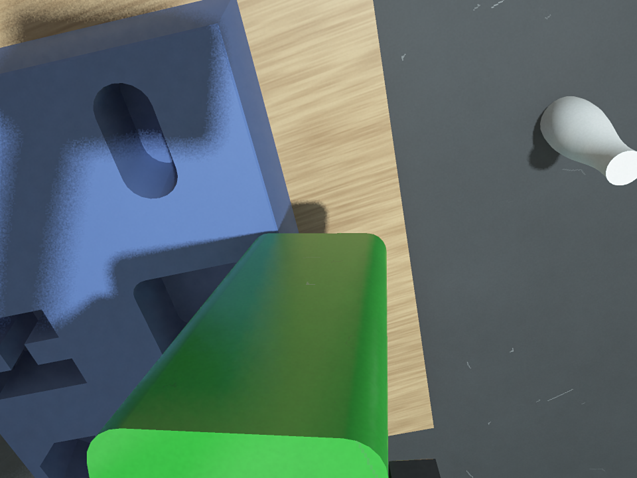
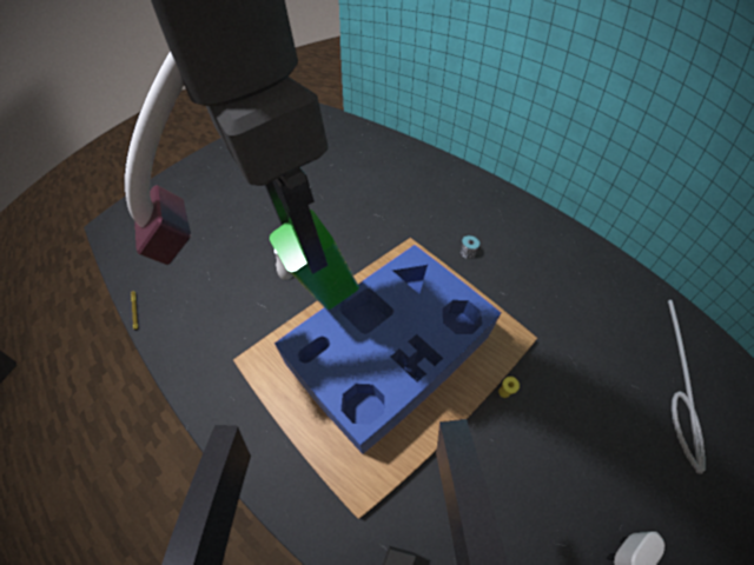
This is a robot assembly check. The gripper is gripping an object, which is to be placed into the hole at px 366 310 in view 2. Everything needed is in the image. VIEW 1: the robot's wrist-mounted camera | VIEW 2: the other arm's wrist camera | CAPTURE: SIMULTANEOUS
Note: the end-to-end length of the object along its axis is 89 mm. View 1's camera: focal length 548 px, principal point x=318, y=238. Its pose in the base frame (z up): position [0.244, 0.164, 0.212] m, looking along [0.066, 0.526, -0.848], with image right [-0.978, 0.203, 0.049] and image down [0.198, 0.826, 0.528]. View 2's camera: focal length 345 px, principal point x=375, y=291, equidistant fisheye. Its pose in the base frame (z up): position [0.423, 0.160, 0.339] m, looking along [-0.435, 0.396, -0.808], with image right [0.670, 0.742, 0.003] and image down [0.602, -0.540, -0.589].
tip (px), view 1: x=319, y=297
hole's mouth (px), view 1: x=209, y=320
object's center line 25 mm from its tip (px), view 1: x=308, y=336
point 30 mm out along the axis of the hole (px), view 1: x=195, y=394
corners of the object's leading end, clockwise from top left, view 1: x=250, y=233, x=386, y=233, x=386, y=358, x=259, y=355
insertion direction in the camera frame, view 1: [-0.05, -0.53, 0.85]
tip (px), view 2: x=333, y=284
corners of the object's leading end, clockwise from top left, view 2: x=307, y=280, x=340, y=258, x=361, y=288, x=326, y=311
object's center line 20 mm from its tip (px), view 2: x=327, y=276
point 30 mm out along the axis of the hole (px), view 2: x=366, y=290
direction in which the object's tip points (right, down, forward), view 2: [0.15, 0.33, 0.93]
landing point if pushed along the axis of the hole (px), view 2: x=334, y=290
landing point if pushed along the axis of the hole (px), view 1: x=318, y=276

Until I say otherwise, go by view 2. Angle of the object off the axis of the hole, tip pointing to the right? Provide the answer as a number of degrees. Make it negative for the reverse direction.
11

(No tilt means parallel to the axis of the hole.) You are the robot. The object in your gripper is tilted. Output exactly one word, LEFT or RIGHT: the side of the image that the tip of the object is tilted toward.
RIGHT

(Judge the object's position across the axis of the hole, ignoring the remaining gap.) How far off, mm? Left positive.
27.6 mm

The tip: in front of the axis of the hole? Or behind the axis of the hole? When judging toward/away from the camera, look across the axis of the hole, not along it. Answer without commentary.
behind

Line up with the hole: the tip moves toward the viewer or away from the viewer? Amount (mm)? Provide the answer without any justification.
25.0 mm toward

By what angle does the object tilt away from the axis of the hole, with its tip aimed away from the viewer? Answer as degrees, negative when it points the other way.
15

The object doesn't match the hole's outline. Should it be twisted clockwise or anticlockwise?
anticlockwise

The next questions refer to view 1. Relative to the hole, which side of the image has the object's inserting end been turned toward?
Right

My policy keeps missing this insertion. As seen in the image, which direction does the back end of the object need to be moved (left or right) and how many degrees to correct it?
Right, 11 degrees
